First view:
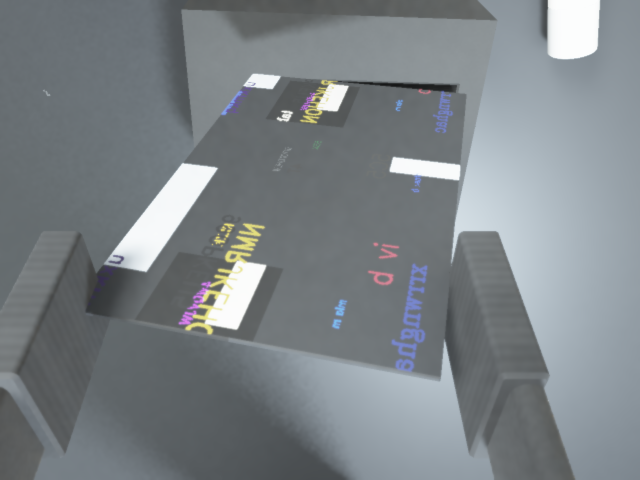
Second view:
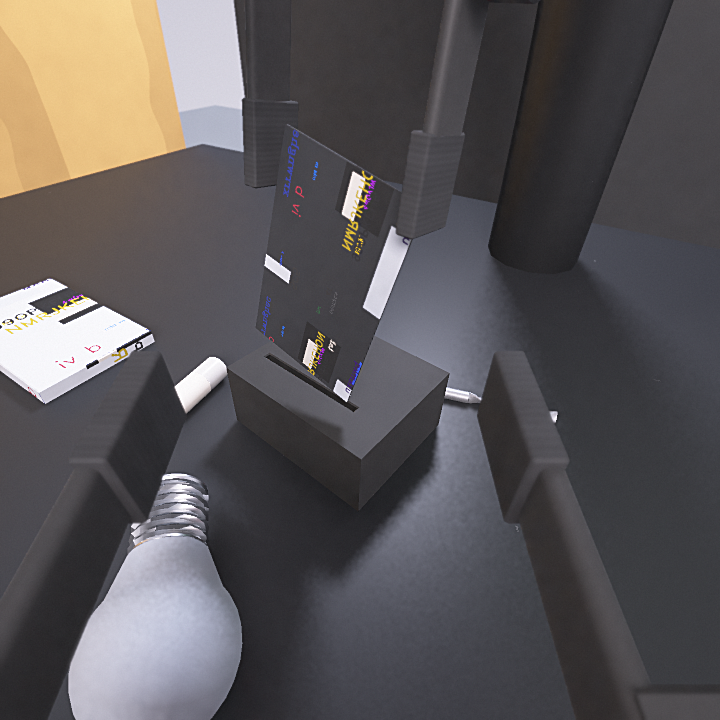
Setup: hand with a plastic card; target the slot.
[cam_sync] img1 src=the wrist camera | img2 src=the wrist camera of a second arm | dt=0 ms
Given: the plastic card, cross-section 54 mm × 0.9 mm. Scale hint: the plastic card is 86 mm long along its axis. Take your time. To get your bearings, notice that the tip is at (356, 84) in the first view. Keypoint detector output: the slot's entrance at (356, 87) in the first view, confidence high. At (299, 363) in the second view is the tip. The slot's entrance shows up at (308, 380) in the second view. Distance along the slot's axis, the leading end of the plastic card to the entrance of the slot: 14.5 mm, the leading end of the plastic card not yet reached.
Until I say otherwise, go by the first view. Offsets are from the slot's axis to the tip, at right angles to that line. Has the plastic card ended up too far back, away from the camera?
No
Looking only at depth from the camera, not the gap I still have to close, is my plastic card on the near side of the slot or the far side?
It's on the near side.
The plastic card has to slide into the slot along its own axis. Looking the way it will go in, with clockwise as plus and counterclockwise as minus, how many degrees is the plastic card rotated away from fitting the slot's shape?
-2°
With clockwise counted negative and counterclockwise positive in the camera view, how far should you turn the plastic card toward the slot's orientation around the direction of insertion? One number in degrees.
-2°
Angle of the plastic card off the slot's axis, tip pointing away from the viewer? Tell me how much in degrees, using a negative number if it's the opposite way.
-2
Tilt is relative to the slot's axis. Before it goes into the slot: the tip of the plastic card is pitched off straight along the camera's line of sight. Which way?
Toward the lens
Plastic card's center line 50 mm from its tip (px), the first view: (307, 197)
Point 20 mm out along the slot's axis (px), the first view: (361, 116)
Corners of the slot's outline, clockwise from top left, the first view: (255, 79), (457, 85), (455, 95), (255, 88)
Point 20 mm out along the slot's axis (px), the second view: (306, 345)
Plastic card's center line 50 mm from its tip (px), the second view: (325, 265)
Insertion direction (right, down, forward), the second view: [-0.03, 0.77, 0.63]
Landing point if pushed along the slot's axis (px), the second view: (301, 388)
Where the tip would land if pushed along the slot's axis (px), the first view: (352, 65)
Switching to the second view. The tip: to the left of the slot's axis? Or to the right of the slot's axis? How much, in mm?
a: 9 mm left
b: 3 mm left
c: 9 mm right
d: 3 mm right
b
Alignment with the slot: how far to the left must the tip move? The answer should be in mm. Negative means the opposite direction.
-3
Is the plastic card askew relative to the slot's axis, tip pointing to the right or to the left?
Left
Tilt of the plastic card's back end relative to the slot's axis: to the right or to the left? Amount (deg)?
Right, 13°
